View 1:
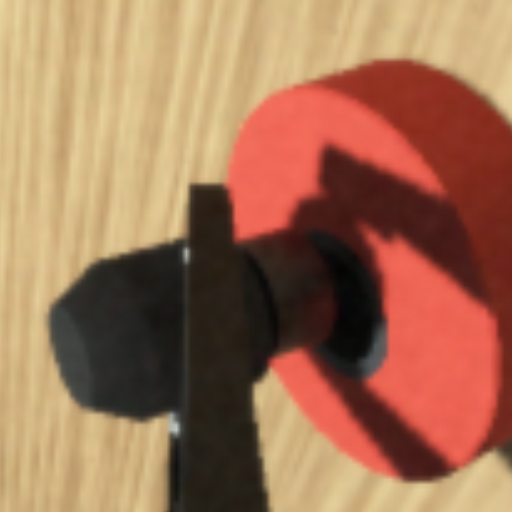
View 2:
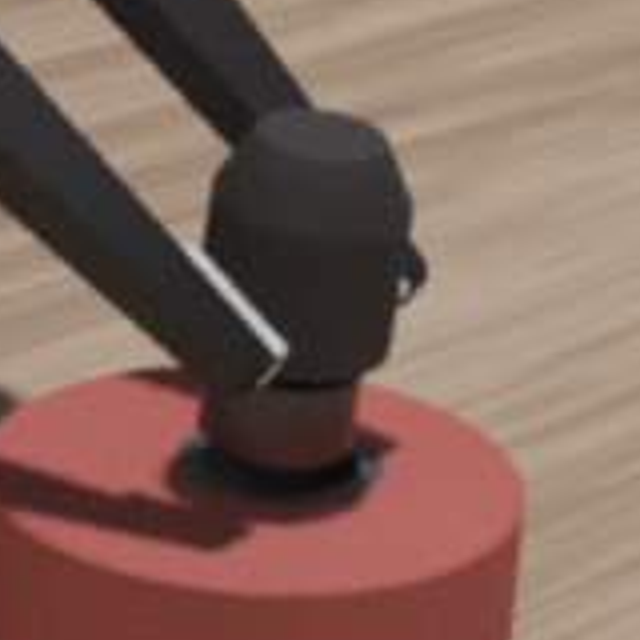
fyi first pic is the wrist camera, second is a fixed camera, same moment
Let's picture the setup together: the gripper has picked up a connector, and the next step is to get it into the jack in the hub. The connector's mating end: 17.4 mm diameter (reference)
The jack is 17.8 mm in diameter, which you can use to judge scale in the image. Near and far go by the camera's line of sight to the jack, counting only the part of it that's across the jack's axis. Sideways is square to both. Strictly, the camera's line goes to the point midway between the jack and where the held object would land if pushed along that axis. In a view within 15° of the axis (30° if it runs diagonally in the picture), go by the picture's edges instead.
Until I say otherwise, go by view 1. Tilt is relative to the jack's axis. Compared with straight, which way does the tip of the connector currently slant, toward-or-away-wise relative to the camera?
Toward the camera
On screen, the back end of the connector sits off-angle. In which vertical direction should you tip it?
Down
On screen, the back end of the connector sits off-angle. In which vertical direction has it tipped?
Up
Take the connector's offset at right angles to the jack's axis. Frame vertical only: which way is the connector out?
Toward the top
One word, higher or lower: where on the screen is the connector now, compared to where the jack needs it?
higher
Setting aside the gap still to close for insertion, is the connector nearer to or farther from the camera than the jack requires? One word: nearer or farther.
nearer
